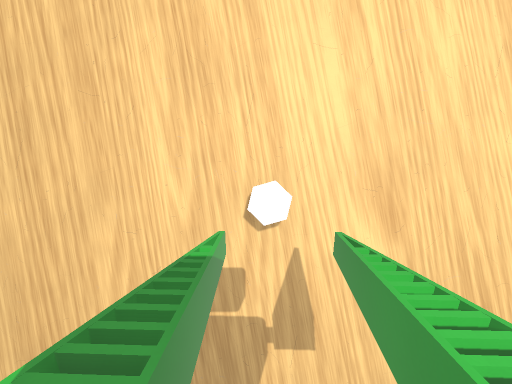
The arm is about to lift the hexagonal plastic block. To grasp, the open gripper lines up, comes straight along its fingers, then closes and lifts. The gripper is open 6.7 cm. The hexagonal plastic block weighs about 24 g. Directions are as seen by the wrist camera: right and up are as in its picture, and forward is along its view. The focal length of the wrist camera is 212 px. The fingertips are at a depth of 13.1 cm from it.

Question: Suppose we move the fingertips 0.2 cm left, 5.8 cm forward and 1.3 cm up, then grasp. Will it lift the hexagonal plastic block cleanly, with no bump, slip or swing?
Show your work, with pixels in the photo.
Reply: Open fingertips: (232, 212) and (307, 212)
Their height above the table: 1.6 cm
Way in: clear.
The fingers overlap it by 1.4 cm from their tips.
Width at the pads: 3.5 cm
Once gripped, the pads press on it about 5° from head-on.
Weight: about 24 g
Center of mass: (269, 202)
The pads can hold that.
Answer: Yes

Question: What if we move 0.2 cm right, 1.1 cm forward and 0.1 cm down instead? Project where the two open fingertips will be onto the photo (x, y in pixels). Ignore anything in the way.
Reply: (230, 240) and (330, 241)

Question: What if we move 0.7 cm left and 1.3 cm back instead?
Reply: (210, 247) and (330, 249)
